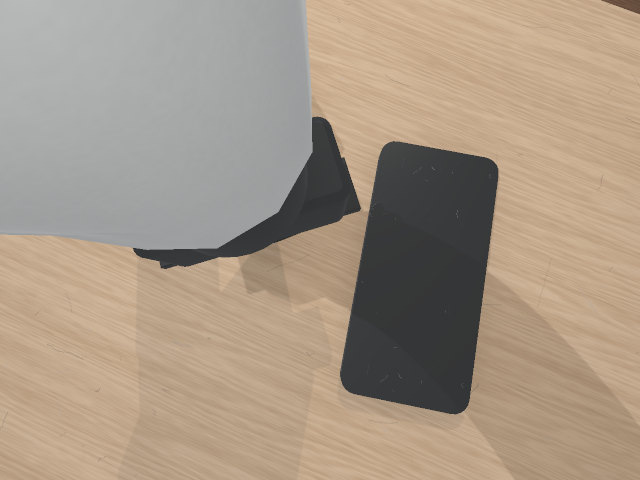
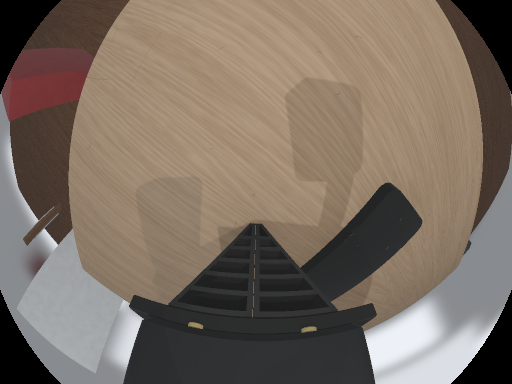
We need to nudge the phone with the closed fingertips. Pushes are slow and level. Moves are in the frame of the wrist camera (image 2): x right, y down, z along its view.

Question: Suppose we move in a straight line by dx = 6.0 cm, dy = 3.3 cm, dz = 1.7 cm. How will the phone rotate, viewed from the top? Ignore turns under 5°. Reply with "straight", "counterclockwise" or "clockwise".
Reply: straight

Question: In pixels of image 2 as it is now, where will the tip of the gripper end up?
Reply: [335, 263]

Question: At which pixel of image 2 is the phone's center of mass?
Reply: [345, 268]

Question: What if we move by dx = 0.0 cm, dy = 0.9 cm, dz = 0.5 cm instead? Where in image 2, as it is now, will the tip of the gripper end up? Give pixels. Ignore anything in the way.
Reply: [255, 241]

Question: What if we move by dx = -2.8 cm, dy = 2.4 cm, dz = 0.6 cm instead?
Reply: [212, 261]
